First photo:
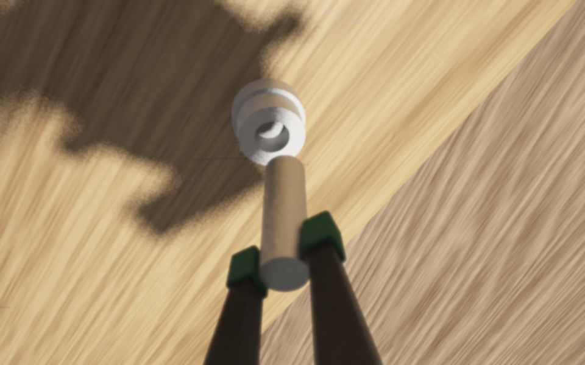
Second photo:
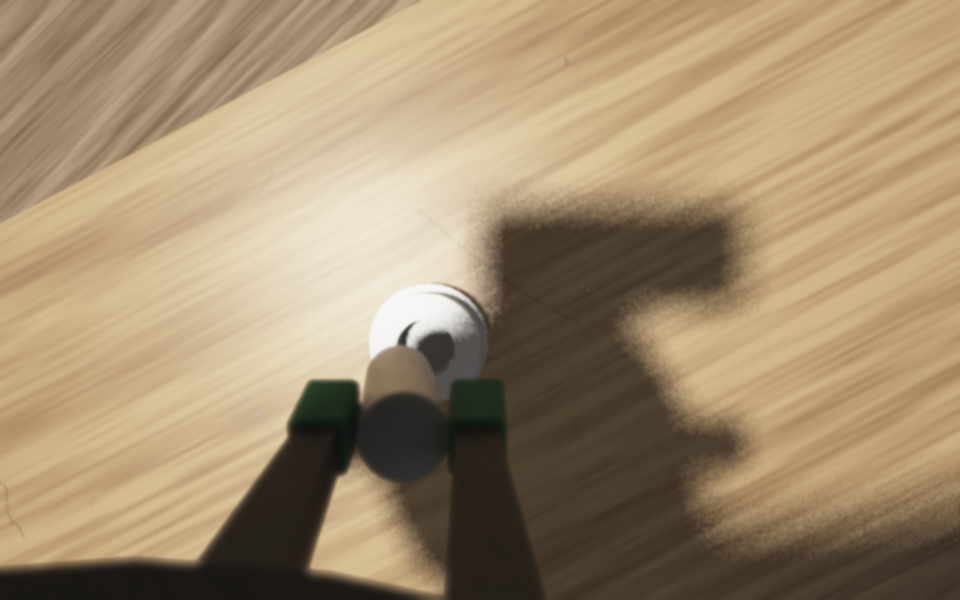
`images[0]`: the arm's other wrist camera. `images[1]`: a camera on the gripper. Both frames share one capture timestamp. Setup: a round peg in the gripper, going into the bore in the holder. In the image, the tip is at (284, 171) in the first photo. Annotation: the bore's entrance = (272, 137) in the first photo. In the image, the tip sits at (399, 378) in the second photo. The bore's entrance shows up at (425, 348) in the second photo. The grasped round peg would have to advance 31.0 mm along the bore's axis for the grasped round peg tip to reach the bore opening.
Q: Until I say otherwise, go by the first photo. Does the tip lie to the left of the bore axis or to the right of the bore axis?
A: Right
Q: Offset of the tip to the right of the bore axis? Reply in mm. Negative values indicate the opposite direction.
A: +2.2
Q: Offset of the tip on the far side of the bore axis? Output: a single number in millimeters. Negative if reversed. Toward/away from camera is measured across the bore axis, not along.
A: -3.8
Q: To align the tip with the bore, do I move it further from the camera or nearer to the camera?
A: Further
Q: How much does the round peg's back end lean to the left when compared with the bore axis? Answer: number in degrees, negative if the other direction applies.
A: +7
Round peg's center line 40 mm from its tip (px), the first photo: (284, 252)
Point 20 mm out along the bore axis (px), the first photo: (277, 164)
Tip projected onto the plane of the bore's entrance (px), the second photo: (411, 360)
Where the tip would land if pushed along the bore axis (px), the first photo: (275, 128)
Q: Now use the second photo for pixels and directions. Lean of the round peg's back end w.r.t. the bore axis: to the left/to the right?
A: Right
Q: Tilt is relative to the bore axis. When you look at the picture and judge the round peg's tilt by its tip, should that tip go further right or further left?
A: The tip should go further right.
